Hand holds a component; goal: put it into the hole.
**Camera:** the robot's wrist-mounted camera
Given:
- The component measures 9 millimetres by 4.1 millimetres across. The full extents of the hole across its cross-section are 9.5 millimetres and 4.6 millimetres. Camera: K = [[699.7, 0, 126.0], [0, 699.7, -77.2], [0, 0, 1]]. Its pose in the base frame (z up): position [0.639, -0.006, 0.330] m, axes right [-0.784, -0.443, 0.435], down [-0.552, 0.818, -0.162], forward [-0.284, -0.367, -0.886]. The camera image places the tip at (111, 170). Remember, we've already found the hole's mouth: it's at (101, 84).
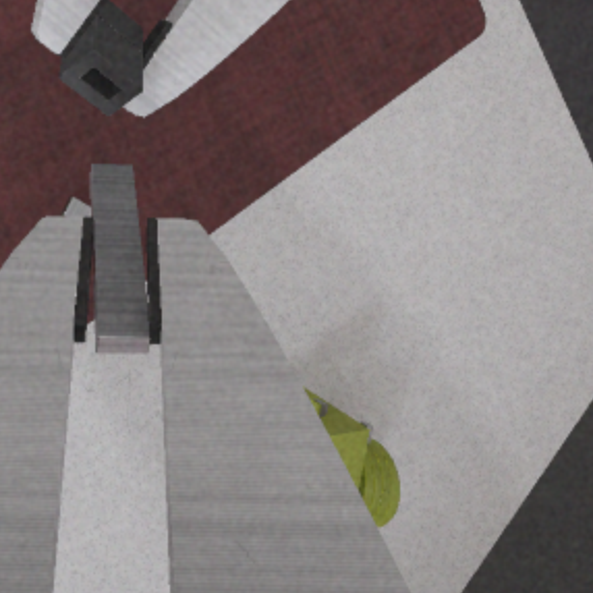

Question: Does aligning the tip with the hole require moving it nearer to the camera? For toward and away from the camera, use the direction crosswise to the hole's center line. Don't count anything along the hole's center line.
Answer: yes
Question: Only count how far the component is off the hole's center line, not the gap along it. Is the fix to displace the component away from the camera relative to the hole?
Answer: No
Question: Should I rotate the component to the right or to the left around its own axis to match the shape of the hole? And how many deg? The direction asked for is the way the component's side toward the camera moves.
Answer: right, 39°
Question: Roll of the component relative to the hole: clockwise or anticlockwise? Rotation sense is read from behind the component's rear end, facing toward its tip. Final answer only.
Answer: anticlockwise
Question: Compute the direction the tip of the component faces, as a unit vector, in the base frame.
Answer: [0.01, -0.63, -0.78]
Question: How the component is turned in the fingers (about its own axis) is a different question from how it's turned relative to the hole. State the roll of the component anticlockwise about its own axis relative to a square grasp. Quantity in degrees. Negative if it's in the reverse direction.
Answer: -6
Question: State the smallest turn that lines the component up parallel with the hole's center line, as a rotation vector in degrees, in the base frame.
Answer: [-7, 0, 0]
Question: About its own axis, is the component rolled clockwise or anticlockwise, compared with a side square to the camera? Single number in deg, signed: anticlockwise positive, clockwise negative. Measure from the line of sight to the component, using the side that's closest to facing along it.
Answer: -9
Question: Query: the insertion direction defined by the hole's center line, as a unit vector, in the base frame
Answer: [0.00, -0.71, -0.70]
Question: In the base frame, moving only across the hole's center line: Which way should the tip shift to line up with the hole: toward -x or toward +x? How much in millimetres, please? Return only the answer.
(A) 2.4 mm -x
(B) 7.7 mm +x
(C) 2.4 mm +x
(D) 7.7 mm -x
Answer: B
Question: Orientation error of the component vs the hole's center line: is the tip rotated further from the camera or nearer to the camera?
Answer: further
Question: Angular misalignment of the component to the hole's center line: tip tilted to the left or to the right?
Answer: left
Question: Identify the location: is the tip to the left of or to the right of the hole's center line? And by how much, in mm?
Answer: right, 3.3 mm
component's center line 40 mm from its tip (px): (123, 339)
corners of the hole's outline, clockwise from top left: (80, 78), (93, 68), (122, 90), (108, 101)
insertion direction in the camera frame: [0.01, -0.47, 0.88]
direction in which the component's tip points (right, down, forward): [-0.07, -0.39, 0.92]
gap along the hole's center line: 18.1 mm
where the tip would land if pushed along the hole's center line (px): (113, 112)
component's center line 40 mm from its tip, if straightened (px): (104, 352)
